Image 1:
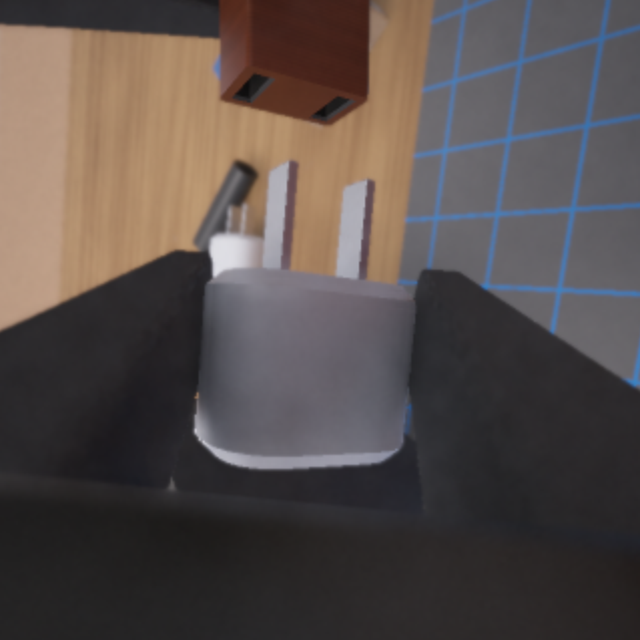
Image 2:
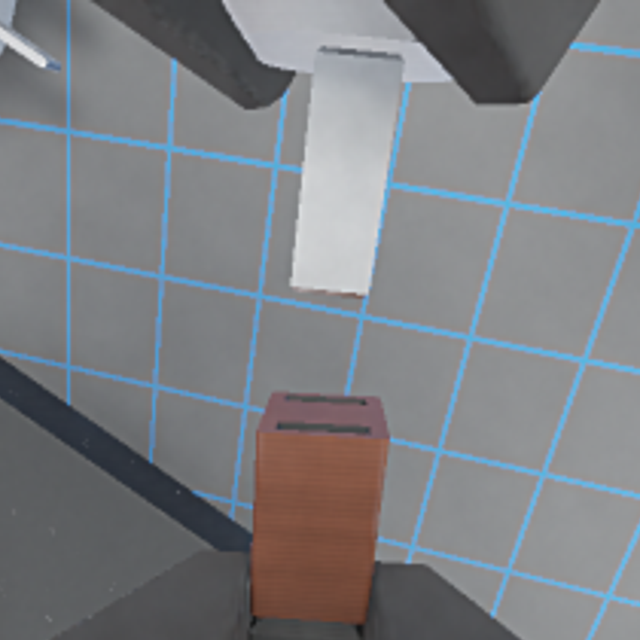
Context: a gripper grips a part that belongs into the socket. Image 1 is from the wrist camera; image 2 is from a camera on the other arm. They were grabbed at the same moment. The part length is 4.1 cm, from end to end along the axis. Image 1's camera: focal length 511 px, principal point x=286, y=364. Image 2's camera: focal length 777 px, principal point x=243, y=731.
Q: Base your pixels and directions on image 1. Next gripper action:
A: Swing the part's back end 4° to the right, pivoting on its tip. Move the part 4 mm to the left and 2 mm nearer to the camera. Then slide it straight in.

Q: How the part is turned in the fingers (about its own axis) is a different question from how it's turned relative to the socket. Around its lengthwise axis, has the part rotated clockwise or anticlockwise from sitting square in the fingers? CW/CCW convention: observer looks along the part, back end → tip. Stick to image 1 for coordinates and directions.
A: Clockwise
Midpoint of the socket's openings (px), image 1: x=293, y=99
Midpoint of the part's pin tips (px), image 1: x=323, y=174
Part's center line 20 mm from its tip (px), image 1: x=311, y=312
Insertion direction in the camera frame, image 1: [0.01, -1.00, -0.05]
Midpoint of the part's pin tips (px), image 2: x=328, y=285
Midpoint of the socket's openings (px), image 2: x=324, y=412
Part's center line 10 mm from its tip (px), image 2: x=346, y=144
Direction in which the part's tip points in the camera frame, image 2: [-0.08, 0.80, 0.59]
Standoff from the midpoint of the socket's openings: 10 mm
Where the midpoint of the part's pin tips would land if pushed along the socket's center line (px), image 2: x=319, y=402
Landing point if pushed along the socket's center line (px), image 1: x=324, y=105
